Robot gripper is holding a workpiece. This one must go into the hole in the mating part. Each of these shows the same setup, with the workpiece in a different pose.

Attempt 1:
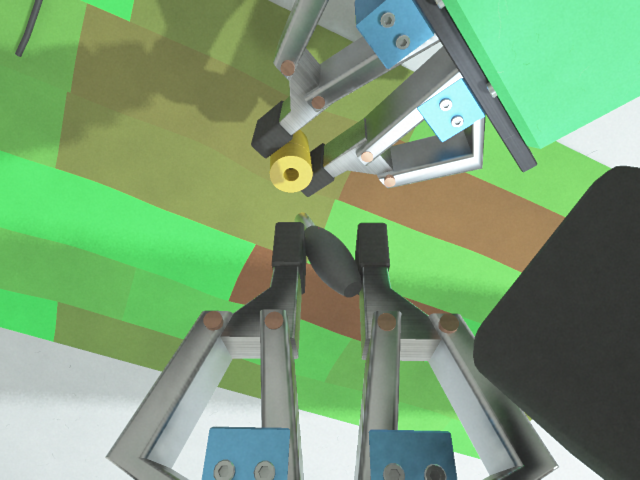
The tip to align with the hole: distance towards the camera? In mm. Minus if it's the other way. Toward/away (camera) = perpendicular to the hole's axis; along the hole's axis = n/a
1.1
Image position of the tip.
[300, 218]
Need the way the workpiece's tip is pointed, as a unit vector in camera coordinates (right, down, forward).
[-0.42, -0.57, 0.70]

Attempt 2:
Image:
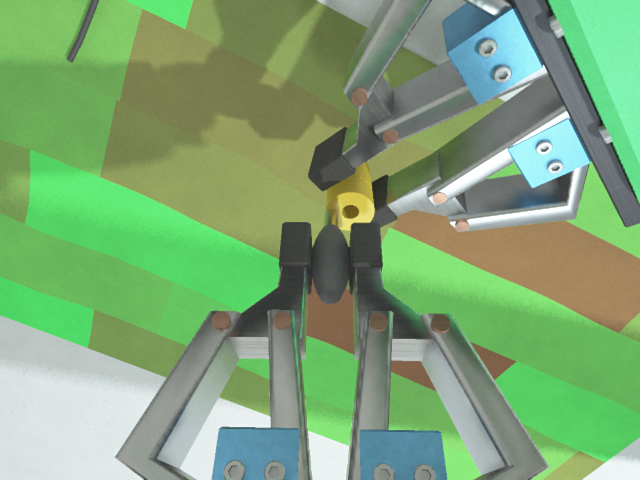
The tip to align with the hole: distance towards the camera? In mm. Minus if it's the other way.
0.7
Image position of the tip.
[331, 214]
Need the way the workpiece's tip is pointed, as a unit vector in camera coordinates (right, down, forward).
[0.03, -0.66, 0.75]

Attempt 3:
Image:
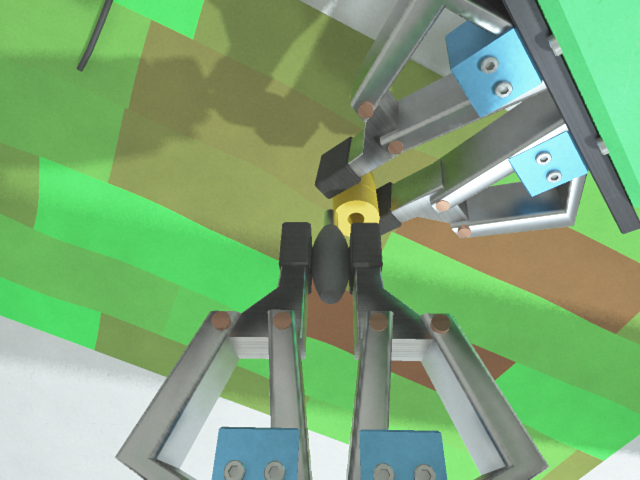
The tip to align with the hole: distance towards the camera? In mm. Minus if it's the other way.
-4.2
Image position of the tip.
[330, 214]
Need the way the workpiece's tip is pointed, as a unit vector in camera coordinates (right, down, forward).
[0.02, -0.66, 0.75]

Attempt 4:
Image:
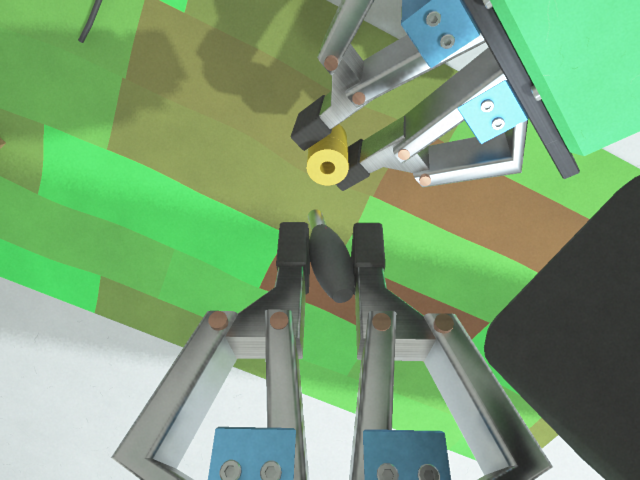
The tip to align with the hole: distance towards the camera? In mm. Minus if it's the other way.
0.4
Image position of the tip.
[314, 214]
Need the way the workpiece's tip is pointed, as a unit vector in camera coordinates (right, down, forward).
[-0.22, -0.65, 0.73]

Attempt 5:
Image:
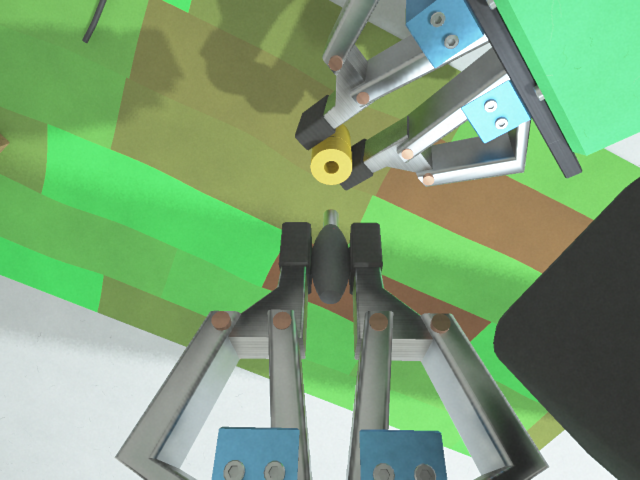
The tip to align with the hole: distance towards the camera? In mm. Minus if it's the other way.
0.0
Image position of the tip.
[331, 214]
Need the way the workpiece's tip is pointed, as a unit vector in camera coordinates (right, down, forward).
[0.02, -0.66, 0.75]

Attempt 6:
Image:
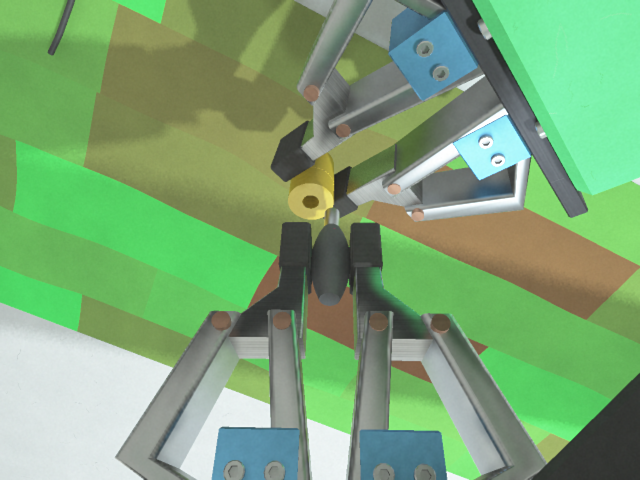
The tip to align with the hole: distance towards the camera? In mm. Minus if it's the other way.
-2.3
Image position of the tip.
[332, 212]
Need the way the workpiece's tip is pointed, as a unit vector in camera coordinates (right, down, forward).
[0.04, -0.70, 0.72]

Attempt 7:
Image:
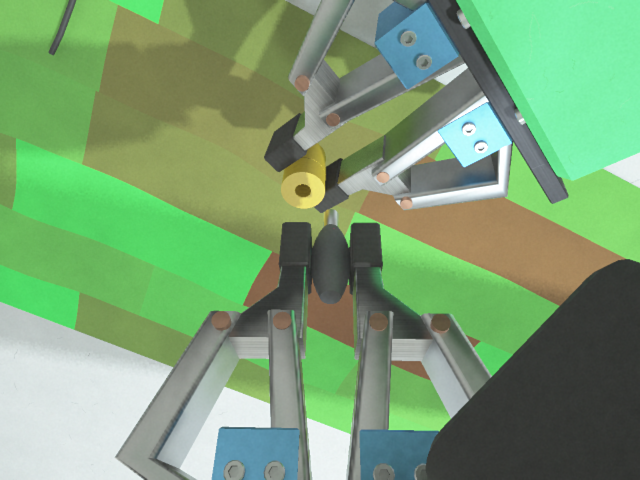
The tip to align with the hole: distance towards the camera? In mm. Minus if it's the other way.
-1.7
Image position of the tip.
[331, 214]
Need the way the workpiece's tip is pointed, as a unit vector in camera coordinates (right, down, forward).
[0.02, -0.66, 0.75]

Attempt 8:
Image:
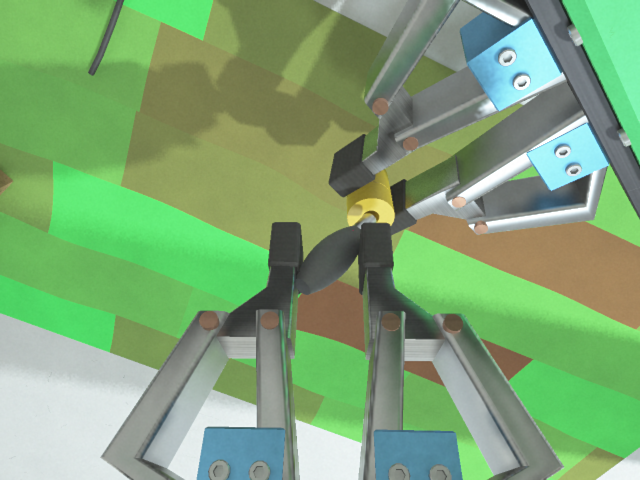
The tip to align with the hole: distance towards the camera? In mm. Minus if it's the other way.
-2.7
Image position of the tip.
[370, 219]
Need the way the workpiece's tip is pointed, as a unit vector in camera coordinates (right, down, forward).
[0.59, -0.55, 0.59]
